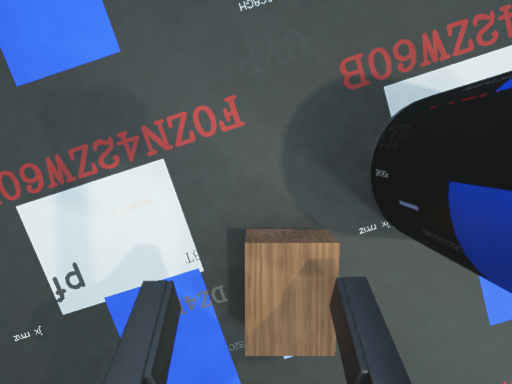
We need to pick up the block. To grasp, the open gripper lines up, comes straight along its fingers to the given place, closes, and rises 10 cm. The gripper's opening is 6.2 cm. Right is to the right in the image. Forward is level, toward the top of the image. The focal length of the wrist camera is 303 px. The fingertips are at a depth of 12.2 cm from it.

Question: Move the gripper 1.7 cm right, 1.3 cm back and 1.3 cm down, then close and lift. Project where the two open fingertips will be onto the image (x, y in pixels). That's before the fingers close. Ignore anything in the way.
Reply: [224, 308] and [361, 305]

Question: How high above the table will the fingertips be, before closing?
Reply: 2.4 cm

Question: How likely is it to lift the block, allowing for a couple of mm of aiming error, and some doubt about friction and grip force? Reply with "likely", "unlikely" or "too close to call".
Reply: too close to call
